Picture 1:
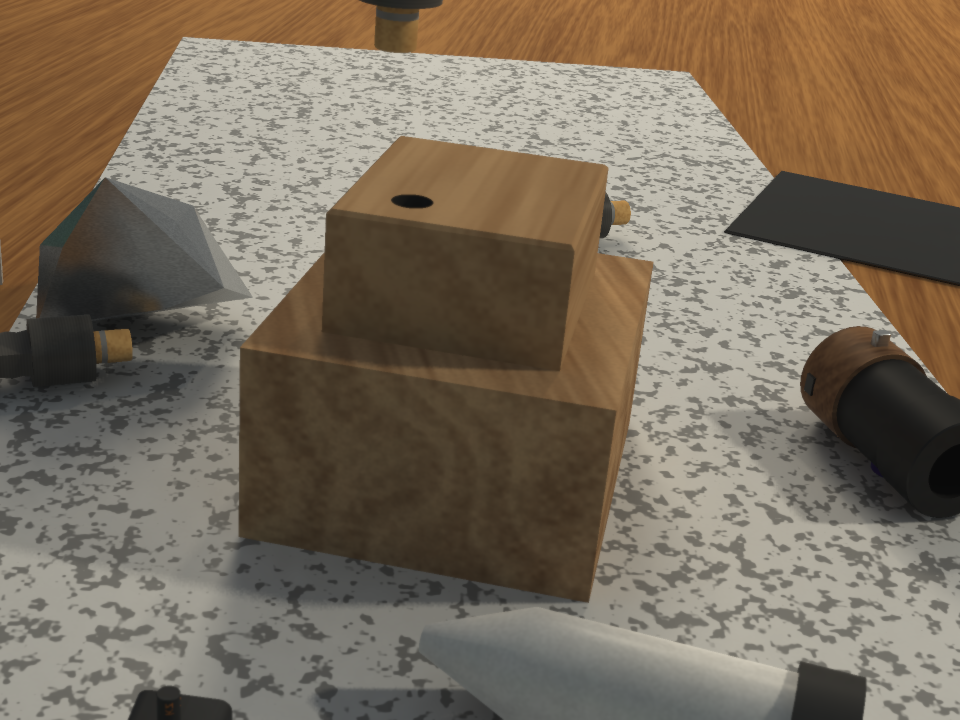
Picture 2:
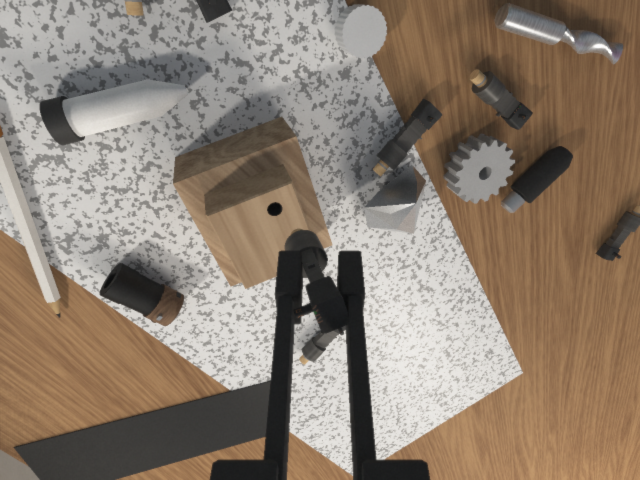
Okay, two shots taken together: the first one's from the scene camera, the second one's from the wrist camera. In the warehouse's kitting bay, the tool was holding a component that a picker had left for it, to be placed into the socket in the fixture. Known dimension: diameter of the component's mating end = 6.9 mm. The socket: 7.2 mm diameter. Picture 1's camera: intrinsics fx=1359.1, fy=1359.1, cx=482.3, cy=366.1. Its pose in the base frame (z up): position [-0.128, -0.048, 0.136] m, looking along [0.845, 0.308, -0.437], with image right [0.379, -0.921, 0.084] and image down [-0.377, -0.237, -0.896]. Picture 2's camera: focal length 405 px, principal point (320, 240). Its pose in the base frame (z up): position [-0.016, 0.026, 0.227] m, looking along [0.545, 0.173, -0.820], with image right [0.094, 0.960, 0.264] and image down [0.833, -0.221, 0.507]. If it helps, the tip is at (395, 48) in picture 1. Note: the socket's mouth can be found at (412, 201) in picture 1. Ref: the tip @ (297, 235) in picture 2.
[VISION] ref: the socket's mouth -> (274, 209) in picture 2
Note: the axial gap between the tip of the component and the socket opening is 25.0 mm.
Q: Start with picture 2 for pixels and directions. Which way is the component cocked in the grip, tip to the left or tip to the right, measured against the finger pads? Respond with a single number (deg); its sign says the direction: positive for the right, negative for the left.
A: -15

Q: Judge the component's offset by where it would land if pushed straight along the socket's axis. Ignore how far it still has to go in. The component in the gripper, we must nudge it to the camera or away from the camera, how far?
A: To the camera, 2.0 mm.

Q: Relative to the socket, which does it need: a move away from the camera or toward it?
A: toward
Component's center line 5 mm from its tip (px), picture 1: (397, 17)
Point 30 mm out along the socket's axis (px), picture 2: (287, 242)
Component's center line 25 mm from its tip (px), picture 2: (312, 269)
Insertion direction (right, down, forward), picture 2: [-0.26, -0.51, 0.82]
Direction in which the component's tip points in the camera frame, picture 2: [-0.26, -0.51, 0.82]
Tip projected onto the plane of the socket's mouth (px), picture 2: (286, 208)
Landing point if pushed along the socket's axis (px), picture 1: (387, 193)

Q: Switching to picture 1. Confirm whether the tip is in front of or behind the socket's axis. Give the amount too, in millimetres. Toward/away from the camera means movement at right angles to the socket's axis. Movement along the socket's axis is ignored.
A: 3.0 mm behind

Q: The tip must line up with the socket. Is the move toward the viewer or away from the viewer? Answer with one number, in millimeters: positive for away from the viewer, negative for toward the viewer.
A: -3.0
